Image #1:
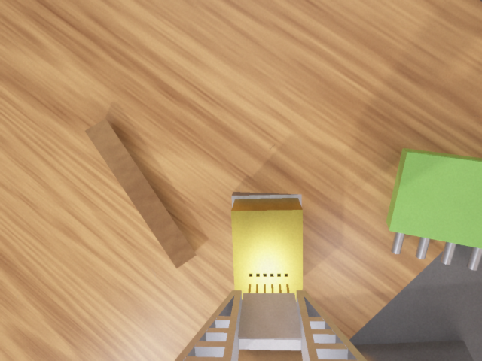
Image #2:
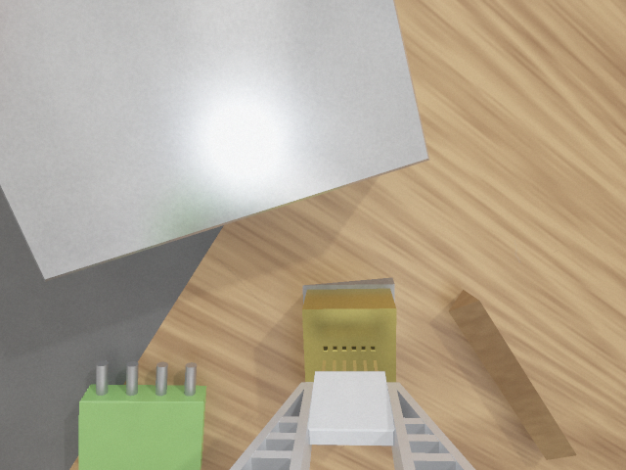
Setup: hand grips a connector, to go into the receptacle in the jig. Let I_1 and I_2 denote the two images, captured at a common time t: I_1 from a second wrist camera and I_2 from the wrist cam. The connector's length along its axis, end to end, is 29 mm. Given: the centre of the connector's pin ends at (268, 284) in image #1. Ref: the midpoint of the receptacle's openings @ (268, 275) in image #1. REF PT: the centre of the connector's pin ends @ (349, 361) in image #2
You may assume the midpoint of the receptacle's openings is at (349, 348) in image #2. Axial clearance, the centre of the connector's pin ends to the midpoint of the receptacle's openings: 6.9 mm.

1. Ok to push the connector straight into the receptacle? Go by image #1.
Yes. It's lined up and straight, so guide it straight in.
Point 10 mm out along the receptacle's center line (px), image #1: (268, 290)
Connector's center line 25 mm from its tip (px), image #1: (269, 334)
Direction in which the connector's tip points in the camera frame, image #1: [0.07, -0.22, 0.97]
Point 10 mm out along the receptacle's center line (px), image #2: (349, 367)
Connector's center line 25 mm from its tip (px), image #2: (350, 424)
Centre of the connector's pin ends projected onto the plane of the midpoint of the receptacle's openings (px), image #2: (349, 348)
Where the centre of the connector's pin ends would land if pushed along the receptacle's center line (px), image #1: (268, 274)
